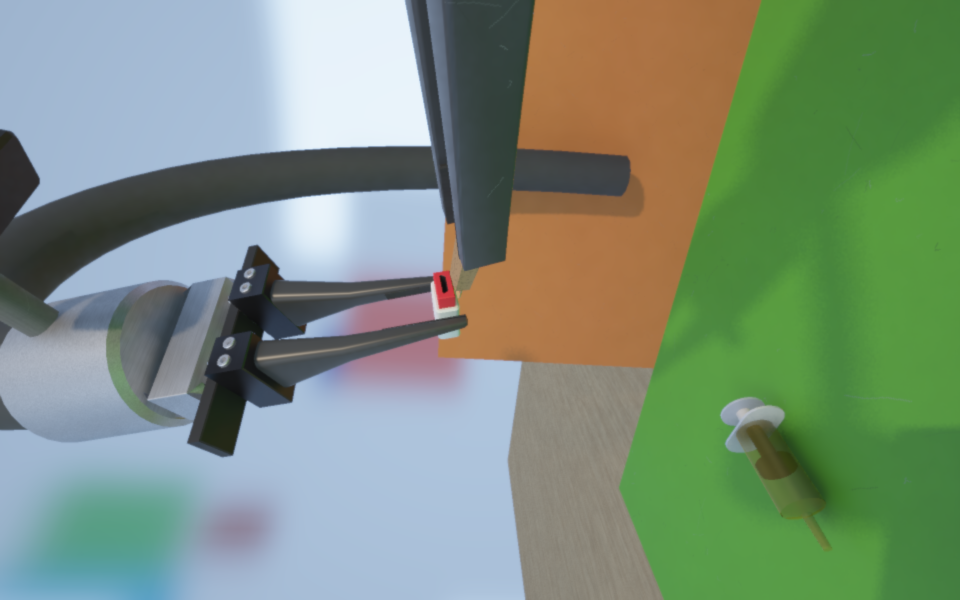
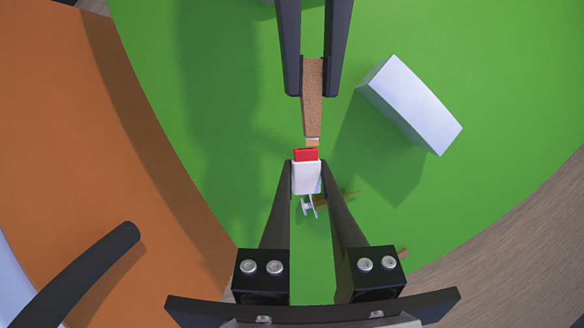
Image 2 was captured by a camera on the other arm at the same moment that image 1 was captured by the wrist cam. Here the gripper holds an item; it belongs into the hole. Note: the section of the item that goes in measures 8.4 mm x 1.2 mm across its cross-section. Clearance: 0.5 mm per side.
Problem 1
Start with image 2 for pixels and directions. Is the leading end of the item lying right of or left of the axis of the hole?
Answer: Right

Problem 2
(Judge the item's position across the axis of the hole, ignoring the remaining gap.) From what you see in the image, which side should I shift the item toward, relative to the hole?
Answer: The left

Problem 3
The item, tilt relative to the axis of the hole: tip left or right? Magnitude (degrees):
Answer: Right, 1°

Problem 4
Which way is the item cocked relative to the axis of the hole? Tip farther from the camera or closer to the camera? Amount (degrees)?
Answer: Closer, 12°

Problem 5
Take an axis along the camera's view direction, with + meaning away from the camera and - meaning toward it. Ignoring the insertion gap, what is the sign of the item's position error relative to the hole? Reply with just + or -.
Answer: +

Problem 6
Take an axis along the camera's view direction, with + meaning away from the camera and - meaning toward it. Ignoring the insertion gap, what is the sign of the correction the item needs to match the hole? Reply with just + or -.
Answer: -

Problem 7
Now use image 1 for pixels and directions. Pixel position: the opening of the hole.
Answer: [443, 283]

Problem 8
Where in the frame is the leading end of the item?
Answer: [456, 291]

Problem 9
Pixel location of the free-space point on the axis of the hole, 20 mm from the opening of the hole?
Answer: [441, 249]

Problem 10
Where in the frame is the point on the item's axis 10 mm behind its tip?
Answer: [461, 274]

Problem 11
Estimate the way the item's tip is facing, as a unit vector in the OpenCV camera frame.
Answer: [-0.22, 0.60, 0.77]

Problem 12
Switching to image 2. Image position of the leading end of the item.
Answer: [312, 145]

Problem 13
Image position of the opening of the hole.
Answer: [305, 148]

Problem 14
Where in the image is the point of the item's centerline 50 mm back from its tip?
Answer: [309, 66]

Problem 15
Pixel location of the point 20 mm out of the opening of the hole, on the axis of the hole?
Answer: [305, 115]

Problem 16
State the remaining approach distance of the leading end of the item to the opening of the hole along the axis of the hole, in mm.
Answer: 0 mm

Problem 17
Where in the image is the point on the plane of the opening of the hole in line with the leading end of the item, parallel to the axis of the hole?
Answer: [312, 146]

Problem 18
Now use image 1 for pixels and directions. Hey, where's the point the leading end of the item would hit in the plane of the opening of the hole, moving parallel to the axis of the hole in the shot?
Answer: [456, 291]
